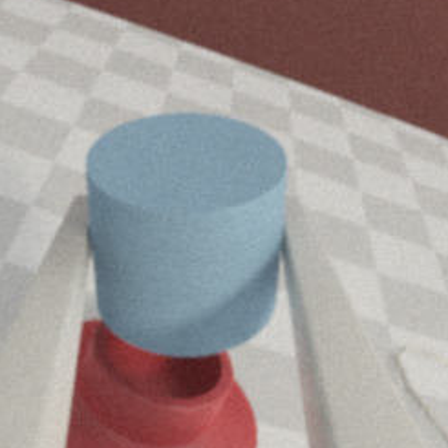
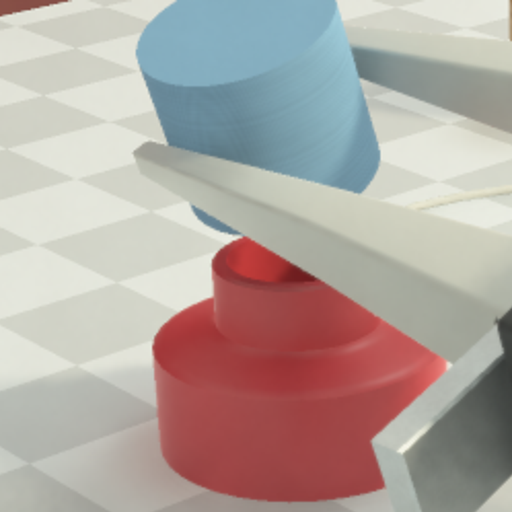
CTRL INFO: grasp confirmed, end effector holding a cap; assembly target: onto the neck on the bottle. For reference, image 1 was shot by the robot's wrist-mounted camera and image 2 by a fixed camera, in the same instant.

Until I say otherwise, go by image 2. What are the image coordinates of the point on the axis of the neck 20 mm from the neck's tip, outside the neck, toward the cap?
(290, 152)
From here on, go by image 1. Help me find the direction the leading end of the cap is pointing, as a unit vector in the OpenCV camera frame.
[0.00, 0.88, 0.47]
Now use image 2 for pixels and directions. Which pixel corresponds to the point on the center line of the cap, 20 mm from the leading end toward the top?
(254, 83)
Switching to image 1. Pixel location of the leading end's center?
(186, 295)
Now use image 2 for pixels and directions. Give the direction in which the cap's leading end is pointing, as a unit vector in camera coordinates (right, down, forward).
[0.21, 0.71, 0.67]
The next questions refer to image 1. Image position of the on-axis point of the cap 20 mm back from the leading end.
(186, 211)
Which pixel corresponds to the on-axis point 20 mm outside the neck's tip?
(197, 282)
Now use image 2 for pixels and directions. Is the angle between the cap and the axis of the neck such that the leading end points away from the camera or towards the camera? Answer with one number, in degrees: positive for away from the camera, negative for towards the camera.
14
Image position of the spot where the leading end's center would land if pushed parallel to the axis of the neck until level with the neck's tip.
(289, 256)
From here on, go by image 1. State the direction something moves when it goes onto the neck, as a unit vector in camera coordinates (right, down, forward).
[-0.32, 0.84, 0.43]
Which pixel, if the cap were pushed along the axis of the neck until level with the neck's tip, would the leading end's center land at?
(162, 349)
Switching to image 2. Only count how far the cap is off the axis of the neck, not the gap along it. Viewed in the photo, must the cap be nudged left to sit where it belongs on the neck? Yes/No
No
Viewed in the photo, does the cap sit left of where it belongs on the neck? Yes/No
Yes
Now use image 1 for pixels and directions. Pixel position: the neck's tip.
(165, 353)
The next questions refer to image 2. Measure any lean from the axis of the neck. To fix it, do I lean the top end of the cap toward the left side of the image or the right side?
Right side
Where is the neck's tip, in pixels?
(295, 256)
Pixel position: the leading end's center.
(285, 176)
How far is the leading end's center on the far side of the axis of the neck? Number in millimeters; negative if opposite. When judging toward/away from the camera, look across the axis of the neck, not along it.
0
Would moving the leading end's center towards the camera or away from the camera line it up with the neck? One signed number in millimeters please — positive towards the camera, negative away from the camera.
0
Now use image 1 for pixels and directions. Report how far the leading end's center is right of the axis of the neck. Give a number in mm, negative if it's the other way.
-1
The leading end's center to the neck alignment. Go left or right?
right
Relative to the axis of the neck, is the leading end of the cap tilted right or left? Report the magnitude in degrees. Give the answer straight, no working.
18 deg right
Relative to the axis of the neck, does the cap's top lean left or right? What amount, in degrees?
18 deg left
